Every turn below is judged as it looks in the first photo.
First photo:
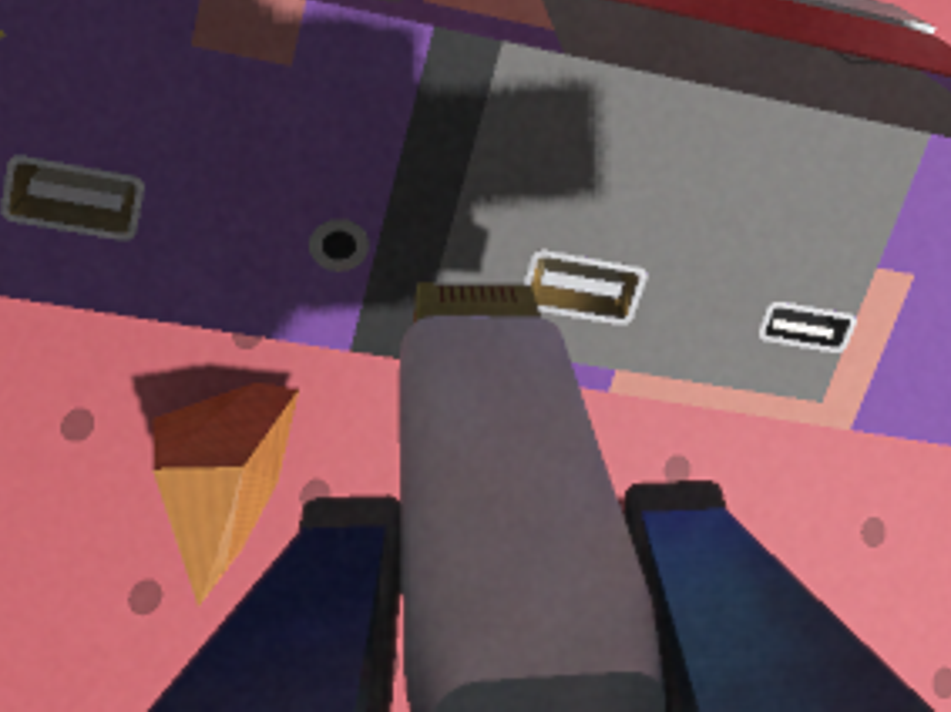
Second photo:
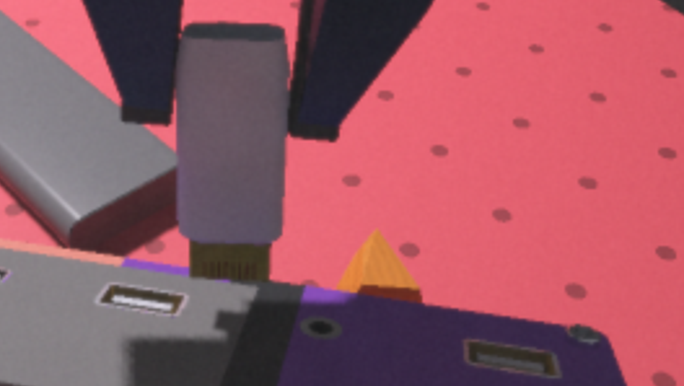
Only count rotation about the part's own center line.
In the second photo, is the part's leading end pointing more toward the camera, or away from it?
away
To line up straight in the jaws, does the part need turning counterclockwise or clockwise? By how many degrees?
counterclockwise, 8.0°
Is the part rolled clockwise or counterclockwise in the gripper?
clockwise
